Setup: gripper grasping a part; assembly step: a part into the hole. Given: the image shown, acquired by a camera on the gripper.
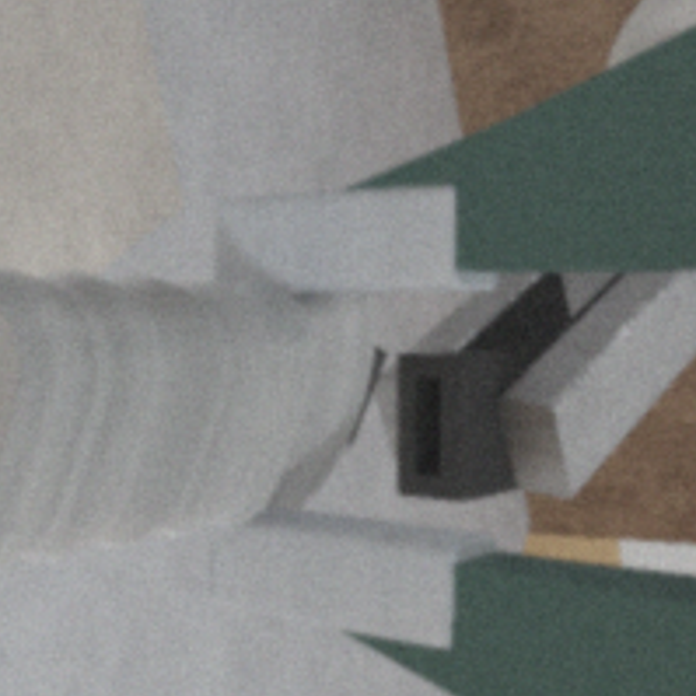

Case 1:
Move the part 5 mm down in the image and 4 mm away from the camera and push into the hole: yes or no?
No. Twist the part 23° counterclockwise, as seen from its back end. Then make that move, and push it straight in.

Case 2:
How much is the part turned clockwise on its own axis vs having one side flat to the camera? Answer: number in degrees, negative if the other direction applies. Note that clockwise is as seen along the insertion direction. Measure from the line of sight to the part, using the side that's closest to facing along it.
29

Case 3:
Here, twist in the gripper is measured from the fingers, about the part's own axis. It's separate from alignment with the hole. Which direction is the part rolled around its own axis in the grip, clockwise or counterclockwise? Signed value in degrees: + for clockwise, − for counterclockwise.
23

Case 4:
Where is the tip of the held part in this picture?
[361, 394]

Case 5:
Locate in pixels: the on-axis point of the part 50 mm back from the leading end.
[69, 415]

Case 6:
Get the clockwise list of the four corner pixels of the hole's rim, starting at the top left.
[415, 376], [440, 377], [440, 478], [414, 475]

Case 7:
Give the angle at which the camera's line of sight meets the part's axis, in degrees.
31°

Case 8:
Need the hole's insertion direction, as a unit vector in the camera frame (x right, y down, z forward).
[0.65, 0.02, 0.76]

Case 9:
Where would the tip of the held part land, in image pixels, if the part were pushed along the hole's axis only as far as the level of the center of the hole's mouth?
[449, 387]

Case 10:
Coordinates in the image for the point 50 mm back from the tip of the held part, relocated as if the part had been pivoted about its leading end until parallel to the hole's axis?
[69, 415]
